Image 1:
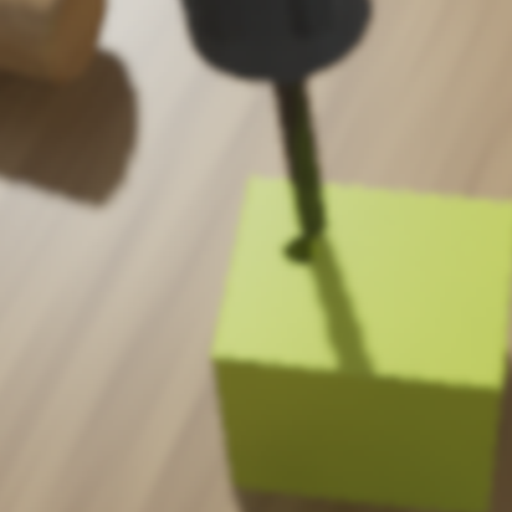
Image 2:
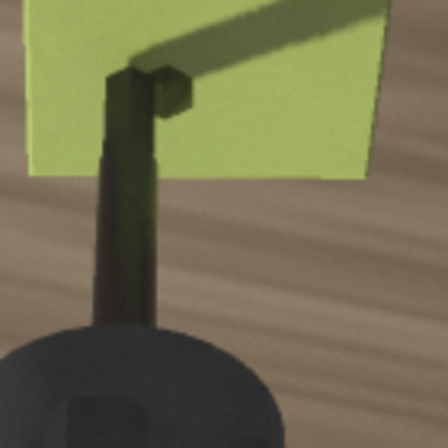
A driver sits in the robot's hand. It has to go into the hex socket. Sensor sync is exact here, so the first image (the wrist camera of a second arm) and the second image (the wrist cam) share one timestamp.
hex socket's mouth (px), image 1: (299,250)
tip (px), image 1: (312,227)
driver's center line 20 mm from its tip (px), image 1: (296,124)
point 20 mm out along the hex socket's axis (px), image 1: (293,151)
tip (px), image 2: (130,86)
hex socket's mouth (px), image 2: (165,92)
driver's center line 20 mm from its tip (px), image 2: (125,254)
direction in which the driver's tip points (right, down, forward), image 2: [0.03, -0.74, 0.68]
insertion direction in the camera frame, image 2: [0.01, -0.69, 0.73]
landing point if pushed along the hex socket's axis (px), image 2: (130,78)
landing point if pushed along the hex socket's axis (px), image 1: (313,233)

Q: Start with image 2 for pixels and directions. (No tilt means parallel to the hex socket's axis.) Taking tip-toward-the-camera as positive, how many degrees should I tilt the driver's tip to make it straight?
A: -4 degrees

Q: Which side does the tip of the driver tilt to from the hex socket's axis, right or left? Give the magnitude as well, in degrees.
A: 1° right

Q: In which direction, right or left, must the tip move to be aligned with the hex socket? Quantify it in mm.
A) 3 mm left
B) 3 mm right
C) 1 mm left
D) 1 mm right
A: B

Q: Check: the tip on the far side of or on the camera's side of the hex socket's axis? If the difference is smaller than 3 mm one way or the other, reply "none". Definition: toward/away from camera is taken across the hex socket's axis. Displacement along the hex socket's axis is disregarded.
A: none

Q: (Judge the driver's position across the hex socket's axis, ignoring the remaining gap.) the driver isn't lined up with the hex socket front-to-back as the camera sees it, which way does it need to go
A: back, away from the camera

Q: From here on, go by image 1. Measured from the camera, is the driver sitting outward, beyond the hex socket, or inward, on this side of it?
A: Outward

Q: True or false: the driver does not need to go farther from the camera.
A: True
